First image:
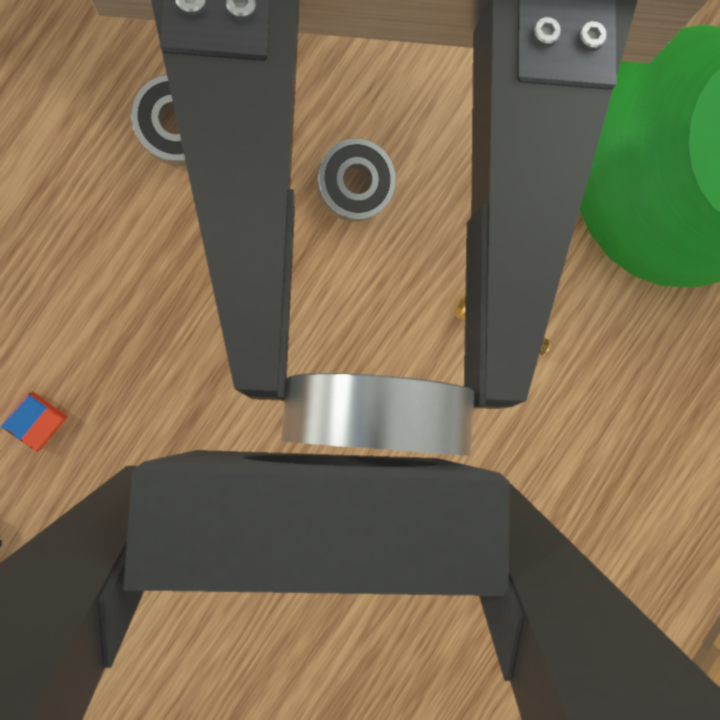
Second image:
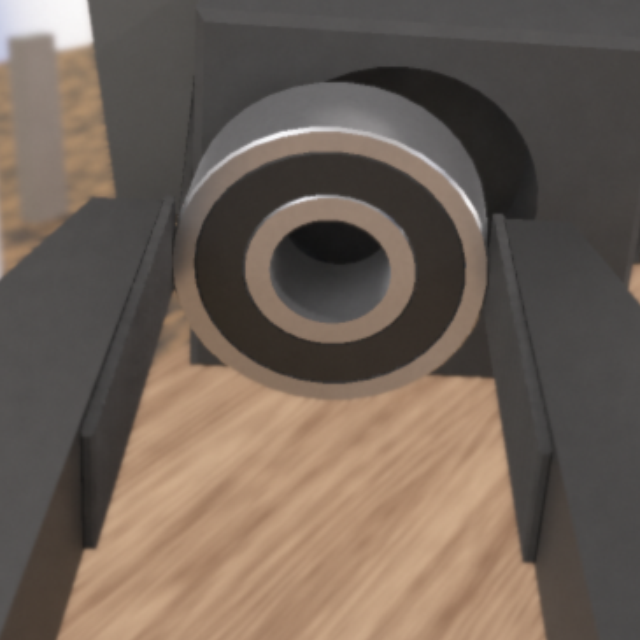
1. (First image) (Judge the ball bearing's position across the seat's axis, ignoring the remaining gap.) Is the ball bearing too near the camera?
No

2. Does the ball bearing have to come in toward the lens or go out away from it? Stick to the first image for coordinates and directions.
in

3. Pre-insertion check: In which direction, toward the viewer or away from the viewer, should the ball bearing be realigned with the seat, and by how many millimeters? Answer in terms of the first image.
Toward the viewer, 1.6 mm

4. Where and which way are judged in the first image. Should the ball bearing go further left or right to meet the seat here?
left

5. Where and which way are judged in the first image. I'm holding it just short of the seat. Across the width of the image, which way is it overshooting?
To the right.

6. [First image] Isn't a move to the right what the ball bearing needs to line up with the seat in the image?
No

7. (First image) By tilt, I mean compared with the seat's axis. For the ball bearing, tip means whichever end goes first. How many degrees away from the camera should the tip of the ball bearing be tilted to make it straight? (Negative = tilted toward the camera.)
2°

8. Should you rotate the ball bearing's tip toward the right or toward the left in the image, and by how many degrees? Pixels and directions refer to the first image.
Toward the right, 2°

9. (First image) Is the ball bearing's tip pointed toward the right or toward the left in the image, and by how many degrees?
Toward the left, 2°

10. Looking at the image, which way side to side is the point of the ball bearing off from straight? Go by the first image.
Left
